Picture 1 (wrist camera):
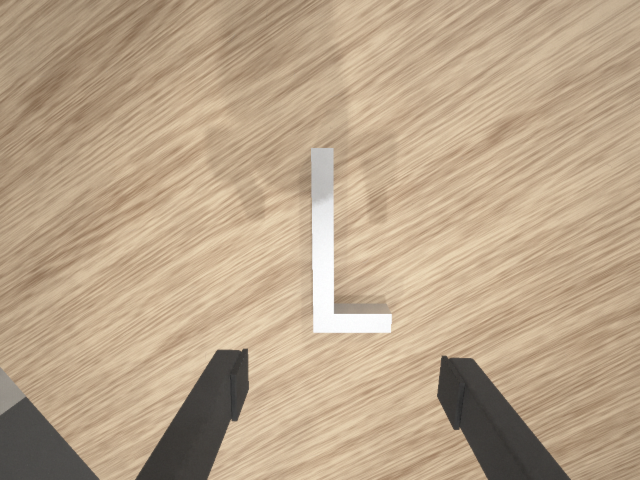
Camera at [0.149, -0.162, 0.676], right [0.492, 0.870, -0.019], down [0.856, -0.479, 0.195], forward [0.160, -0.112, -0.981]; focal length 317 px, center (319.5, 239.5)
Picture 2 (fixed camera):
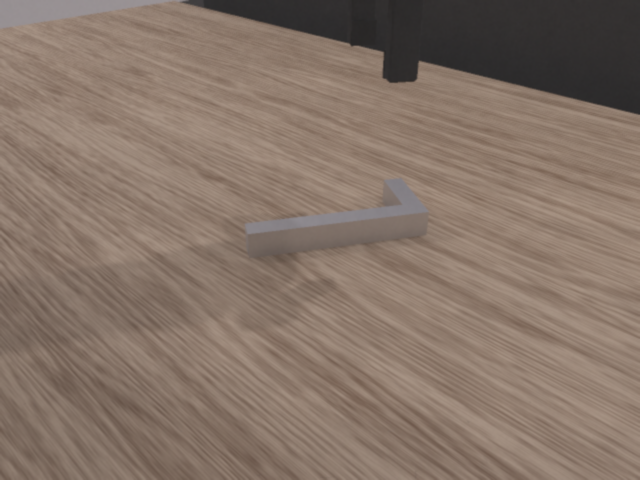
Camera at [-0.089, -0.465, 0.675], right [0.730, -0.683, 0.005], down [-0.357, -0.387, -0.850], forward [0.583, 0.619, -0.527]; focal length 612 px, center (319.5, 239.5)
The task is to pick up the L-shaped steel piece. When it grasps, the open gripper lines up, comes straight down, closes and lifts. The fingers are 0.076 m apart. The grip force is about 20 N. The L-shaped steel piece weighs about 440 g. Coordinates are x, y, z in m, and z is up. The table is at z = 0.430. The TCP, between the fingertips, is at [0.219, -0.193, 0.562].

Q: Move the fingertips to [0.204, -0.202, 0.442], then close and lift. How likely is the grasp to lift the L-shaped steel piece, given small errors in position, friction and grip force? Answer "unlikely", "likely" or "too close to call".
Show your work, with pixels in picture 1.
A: Open fingertips: [266, 266] and [365, 269]
Their height above the table: 0.012 m
Way in: clear.
The fingers overlap it by 0.008 m from their tips.
Width at the pads: 0.015 m
Once gripped, the pads press on it head-on.
Weight: about 440 g
Center of mass: [332, 261], 0.008 m horizontally from the middle of where it's gripped
The pads can hold that.
Answer: likely

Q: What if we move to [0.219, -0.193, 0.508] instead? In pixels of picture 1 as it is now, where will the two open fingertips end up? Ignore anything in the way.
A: [271, 312] and [405, 317]

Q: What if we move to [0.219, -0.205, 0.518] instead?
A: [250, 329] and [390, 334]
